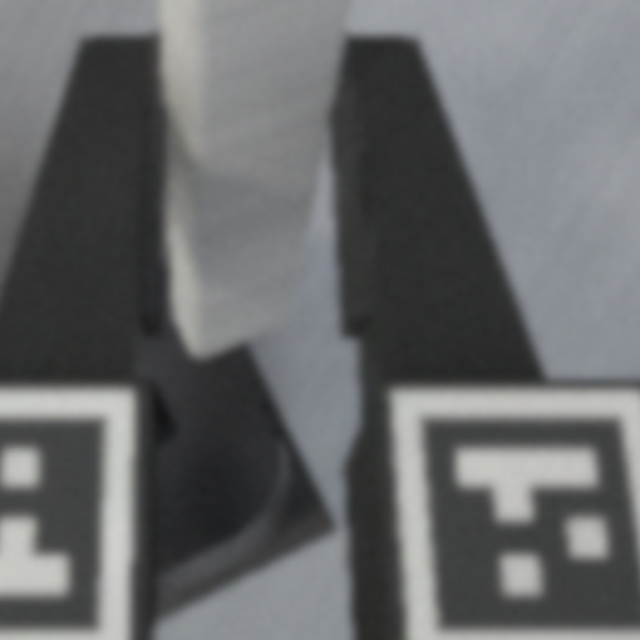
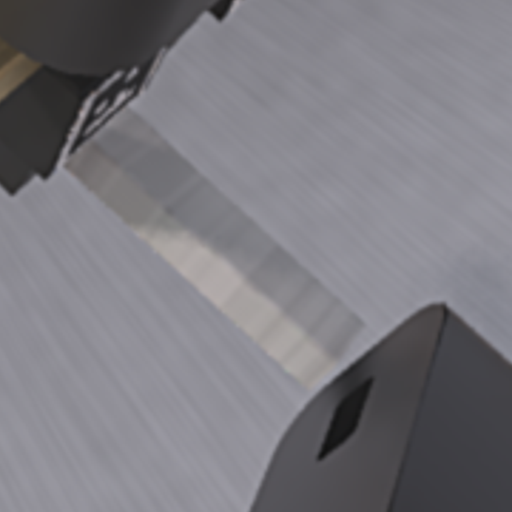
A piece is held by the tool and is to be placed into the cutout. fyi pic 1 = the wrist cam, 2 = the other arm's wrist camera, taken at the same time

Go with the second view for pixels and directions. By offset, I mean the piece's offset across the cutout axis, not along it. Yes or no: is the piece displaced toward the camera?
No
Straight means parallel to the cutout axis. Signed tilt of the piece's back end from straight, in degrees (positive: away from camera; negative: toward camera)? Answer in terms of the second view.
+10°
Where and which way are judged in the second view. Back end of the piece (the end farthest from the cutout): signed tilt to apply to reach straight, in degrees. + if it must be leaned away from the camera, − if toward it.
-10°
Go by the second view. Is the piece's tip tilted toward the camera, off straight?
Yes.
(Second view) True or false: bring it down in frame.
True
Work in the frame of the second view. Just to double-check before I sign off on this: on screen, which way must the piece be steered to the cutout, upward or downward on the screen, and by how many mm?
Downward, 5.0 mm
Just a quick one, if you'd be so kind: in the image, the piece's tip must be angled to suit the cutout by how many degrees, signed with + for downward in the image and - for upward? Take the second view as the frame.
-2°
